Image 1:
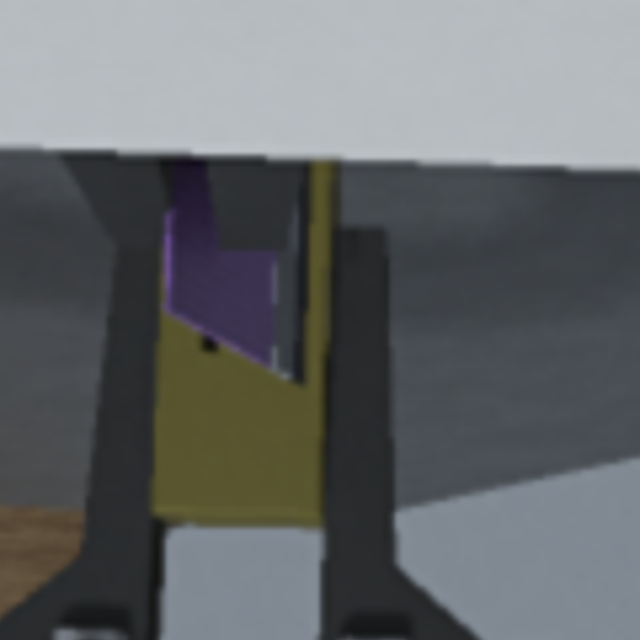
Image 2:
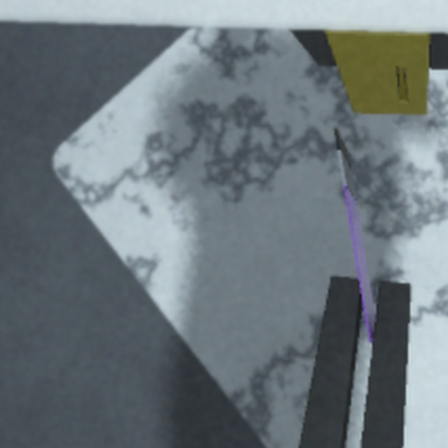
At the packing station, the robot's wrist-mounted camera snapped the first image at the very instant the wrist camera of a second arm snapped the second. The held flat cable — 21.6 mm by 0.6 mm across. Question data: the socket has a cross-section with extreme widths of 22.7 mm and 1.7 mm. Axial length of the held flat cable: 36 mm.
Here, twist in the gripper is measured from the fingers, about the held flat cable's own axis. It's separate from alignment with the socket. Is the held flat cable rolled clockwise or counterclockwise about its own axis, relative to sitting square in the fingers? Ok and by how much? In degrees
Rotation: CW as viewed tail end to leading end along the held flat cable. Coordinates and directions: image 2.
0 degrees

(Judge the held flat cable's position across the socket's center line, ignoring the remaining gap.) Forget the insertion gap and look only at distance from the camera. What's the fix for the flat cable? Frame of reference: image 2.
Move it away from the camera.

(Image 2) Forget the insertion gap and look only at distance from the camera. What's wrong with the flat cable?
Too close to the camera.

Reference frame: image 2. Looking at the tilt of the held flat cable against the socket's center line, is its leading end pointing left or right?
Left

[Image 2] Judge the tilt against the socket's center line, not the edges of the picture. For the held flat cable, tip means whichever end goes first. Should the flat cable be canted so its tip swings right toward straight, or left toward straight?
Right

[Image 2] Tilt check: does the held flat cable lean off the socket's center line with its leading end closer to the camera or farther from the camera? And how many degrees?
Farther, 1 degree

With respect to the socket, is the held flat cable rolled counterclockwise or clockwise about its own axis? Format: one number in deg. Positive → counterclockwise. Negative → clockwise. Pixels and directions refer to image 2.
0
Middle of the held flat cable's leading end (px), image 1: (306, 270)
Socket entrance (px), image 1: (213, 239)
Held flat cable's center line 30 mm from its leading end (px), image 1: (198, 187)
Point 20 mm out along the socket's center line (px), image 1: (185, 185)
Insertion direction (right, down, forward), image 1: [0.06, 0.10, 0.99]
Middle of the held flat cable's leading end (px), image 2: (342, 142)
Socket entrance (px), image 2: (402, 86)
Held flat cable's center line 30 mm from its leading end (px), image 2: (369, 306)
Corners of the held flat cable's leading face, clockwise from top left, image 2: (333, 128), (337, 127), (349, 154), (346, 155)
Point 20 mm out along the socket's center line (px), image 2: (398, 186)
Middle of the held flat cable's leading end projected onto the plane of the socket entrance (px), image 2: (345, 75)
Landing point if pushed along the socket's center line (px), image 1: (315, 300)
